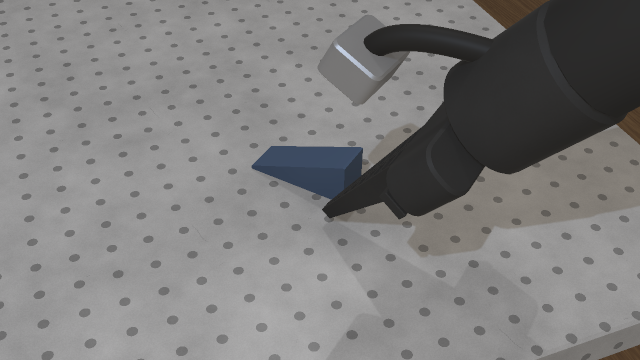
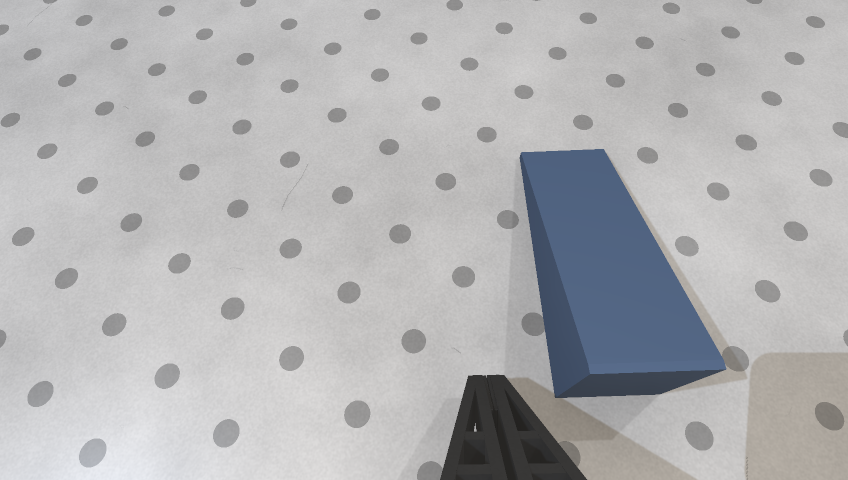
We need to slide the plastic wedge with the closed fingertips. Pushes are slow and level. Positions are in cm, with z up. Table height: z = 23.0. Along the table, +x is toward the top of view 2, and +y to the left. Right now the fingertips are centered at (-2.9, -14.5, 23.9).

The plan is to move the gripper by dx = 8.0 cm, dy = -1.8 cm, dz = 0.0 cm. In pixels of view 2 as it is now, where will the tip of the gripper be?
(526, 134)

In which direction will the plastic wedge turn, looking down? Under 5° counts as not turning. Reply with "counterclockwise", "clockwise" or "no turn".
no turn
